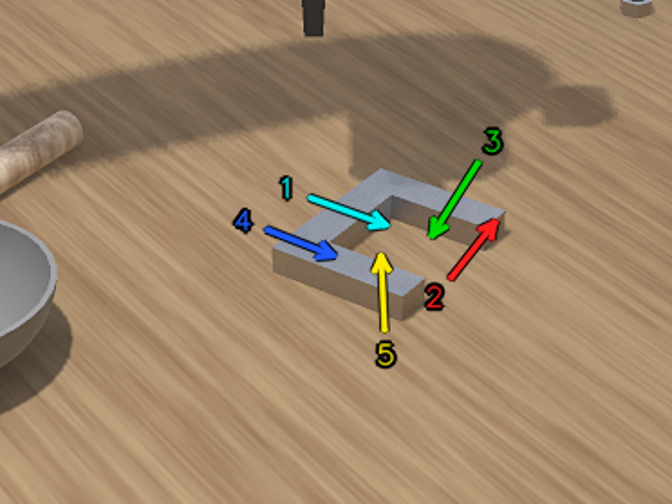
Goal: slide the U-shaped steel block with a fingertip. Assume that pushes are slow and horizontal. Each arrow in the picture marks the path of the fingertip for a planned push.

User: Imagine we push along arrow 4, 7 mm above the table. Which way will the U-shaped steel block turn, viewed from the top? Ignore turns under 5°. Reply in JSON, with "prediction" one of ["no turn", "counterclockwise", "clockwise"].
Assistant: {"prediction": "counterclockwise"}
